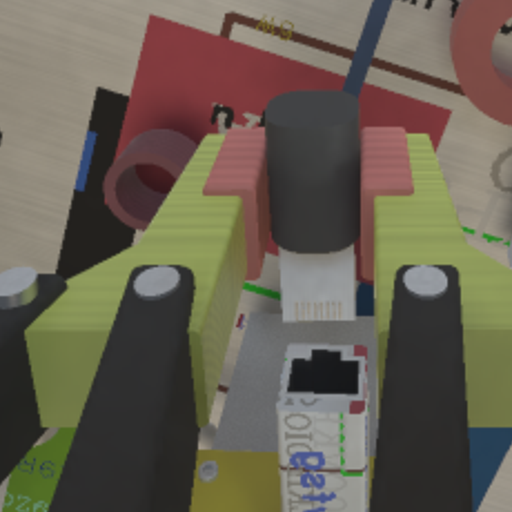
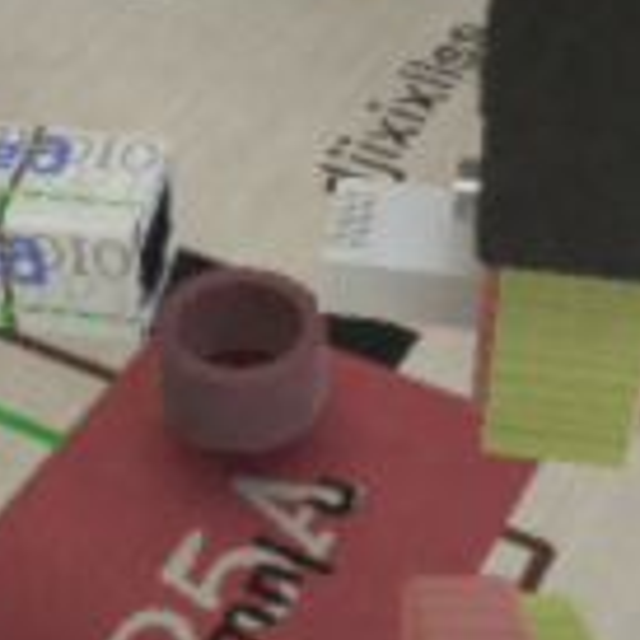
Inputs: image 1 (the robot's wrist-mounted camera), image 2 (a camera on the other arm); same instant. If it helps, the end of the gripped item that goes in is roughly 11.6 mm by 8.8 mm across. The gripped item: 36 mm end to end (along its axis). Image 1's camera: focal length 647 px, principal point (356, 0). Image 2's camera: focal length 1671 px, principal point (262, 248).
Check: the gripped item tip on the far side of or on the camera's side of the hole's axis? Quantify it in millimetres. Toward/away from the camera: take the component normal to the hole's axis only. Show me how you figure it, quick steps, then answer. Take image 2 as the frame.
Image 2: tip at (326, 242), hole at (155, 241)
Image 1: tip at (320, 307), hole at (324, 376)
Let g be the gap along the axis, d the offset away from image 2's camera, and s the offset downward in image 2
s ≈ -1.6 mm
In image 2 it looks 15.8 mm out along the axis: 0.98 g + 0.21 d = 15.8
In image 1 it looks -0.3 mm across the axis (right is positive): -0.67 d + 0.74 s = -0.3
Solving: g = 16.4 mm, d = -1.3 mm
=> Camera's side, 1.3 mm

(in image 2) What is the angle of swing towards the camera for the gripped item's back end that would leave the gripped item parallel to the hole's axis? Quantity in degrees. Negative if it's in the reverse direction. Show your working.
If it were straight, the gripped item would be seen about 84° from end-on
It's seen about 85° from end-on
Its back end leans 85 - 84 = 1° away from the camera, so its tip points towards the camera
=> 1

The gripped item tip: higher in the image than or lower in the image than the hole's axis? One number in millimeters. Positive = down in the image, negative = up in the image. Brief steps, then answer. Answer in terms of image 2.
Tip at (326, 242), hole at (155, 241)
Gap along the axis ≈ 16.4 mm
Pushed straight in, it lands at (154, 223)
Its miss has a component of 17.4 px up in the image
Scale that way ≈ 10.54 px/mm
Offset = 17.4 / 10.54 = 1.7 mm
=> -1.7

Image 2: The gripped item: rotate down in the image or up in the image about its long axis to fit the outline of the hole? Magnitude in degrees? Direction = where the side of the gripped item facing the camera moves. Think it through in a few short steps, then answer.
Across its tip, its midline runs from (325, 276) to (328, 207)
Matched to the hole, that would run from (325, 278) to (328, 206)
So it's rolled about 2° down in the image
=> Up, 2 degrees
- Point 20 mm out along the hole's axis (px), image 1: (321, 280)
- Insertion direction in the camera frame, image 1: [0.01, 0.96, 0.27]
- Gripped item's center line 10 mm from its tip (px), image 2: (434, 255)
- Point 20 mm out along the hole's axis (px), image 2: (364, 264)
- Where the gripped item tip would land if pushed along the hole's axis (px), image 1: (322, 386)
